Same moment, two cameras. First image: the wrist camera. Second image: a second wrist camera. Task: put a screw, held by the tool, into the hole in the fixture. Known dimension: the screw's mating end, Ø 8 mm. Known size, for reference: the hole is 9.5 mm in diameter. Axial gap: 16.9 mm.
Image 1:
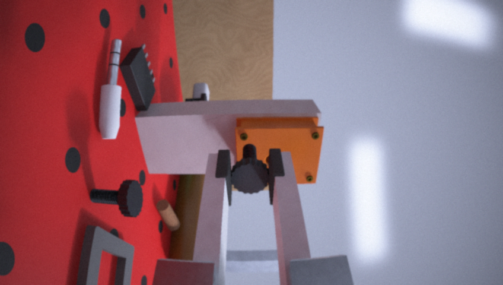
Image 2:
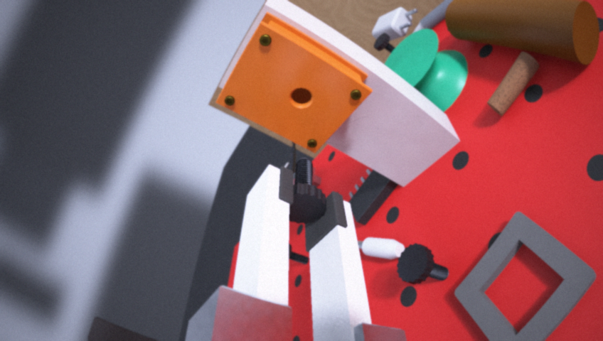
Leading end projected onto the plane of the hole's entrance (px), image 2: [305, 140]
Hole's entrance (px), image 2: [301, 98]
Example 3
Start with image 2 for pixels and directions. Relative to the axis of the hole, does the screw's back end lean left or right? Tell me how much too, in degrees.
0°
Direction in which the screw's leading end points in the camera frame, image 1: [-0.01, -0.53, 0.85]
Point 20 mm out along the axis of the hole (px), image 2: [299, 123]
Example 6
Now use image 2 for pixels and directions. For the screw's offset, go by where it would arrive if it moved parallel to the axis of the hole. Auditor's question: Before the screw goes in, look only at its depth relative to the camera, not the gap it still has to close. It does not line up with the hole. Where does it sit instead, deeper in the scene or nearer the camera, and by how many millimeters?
Deeper in the scene, 24.6 mm
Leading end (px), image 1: [249, 149]
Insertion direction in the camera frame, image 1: [0.00, -0.50, 0.87]
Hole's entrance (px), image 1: [272, 160]
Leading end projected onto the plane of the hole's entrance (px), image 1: [249, 135]
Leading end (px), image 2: [304, 163]
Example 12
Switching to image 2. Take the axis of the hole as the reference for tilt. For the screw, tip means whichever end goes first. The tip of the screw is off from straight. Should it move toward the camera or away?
toward
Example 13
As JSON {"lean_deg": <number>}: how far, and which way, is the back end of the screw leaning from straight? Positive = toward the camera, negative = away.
{"lean_deg": 2}
